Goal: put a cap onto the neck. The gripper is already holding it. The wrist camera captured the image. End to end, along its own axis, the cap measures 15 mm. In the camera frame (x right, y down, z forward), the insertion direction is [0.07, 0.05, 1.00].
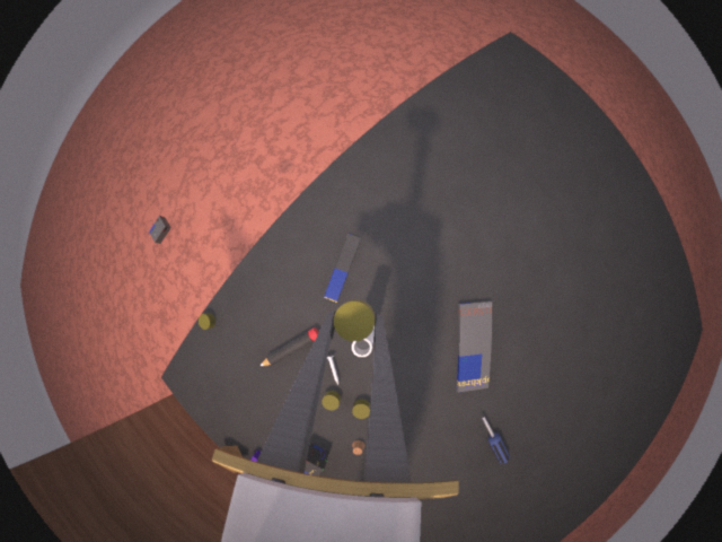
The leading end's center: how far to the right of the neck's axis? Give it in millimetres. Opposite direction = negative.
-0.1
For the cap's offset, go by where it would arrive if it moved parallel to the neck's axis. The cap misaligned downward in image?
No
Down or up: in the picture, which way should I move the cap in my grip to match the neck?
down
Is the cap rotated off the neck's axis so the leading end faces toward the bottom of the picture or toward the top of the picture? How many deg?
0.0°
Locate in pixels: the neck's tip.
[361, 347]
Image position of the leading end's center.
[356, 318]
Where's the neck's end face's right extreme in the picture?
[372, 347]
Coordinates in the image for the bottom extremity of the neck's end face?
[361, 357]
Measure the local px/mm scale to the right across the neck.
1.2
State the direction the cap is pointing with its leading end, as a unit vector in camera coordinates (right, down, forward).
[0.07, 0.05, 1.00]
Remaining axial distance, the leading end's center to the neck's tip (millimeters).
Unclear from this far: about 35 to 56 mm. A closer look would help.
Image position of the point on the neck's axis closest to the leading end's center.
[356, 366]
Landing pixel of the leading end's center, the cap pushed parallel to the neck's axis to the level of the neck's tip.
[361, 310]
